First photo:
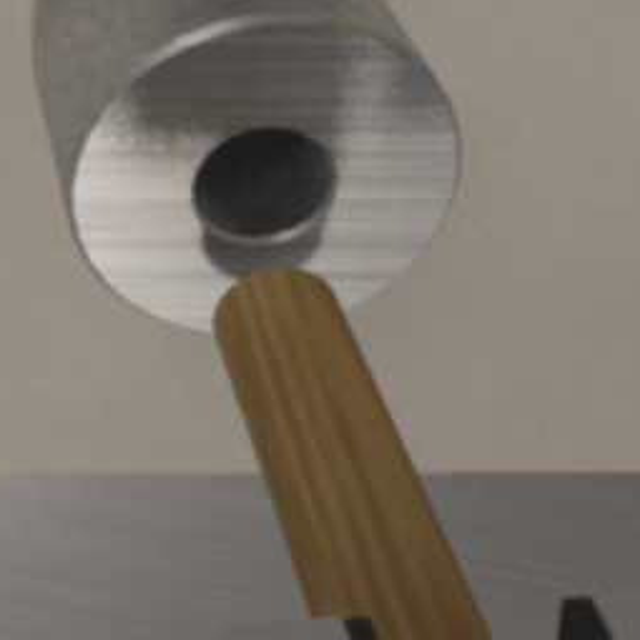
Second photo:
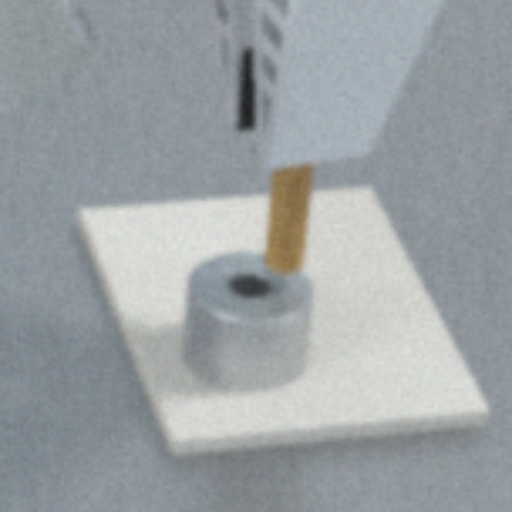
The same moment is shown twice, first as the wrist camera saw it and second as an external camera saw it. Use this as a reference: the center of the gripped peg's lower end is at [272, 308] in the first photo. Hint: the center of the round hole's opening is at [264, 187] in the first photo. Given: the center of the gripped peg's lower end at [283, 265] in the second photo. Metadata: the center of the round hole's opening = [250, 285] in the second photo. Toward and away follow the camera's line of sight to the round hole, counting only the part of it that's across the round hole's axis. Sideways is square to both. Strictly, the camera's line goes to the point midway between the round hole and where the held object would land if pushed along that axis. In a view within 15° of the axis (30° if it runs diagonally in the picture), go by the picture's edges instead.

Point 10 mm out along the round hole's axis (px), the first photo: [322, 320]
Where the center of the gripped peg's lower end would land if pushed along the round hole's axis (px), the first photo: [256, 268]
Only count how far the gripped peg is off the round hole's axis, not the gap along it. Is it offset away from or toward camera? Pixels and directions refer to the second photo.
Away
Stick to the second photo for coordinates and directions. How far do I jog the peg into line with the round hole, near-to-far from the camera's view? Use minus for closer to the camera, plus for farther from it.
-1.9 mm
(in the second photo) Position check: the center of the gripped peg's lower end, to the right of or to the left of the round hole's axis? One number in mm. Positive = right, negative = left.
5.0
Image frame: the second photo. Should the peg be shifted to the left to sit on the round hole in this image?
Yes
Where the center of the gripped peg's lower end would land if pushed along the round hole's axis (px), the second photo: [282, 281]
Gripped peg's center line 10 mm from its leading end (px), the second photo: [289, 213]
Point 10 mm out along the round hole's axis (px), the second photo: [255, 233]
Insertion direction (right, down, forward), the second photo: [-0.07, 0.85, 0.52]
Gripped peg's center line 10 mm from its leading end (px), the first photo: [331, 458]
